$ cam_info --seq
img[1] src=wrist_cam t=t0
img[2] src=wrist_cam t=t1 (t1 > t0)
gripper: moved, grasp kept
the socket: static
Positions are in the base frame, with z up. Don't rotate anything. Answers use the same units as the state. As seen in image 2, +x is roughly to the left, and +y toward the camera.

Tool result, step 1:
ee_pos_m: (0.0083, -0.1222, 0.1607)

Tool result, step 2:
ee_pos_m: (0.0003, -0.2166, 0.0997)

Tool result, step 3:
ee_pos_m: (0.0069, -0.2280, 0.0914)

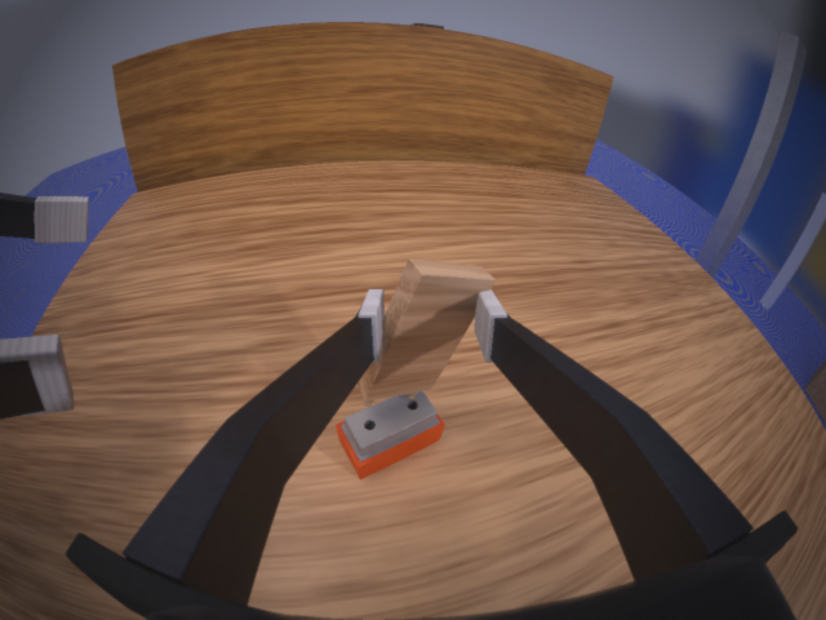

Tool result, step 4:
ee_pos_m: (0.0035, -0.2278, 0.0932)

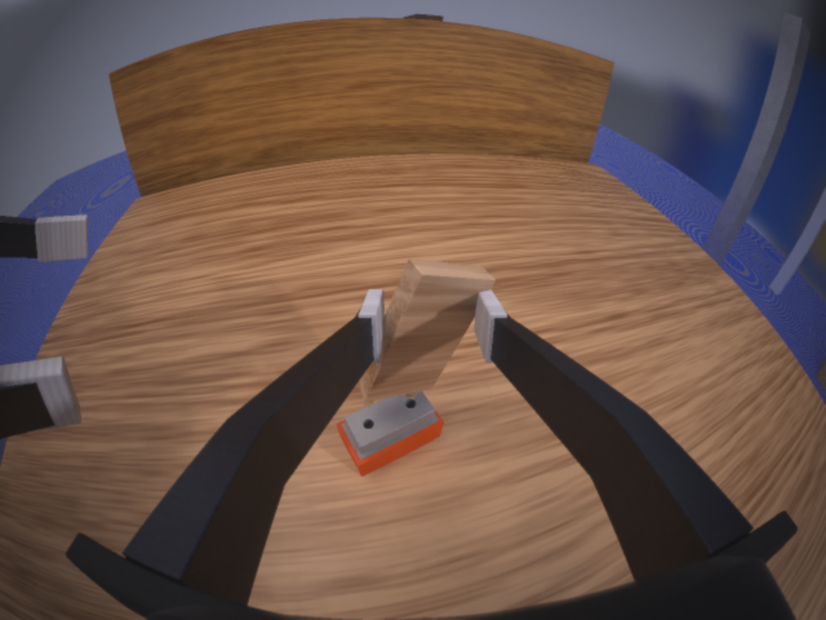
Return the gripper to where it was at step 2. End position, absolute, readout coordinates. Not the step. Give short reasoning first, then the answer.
Now at (0.0035, -0.2278, 0.0932)
Move by (-0.0032, 0.0112, 0.0065)
x: 0.0035 - 0.0032 = 0.0003
y: -0.2278 + 0.0112 = -0.2166
z: 0.0932 + 0.0065 = 0.0997
Answer: (0.0003, -0.2166, 0.0997)

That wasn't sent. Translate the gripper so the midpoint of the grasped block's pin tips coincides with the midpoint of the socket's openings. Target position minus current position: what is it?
(-0.0007, 0.0030, -0.0095)
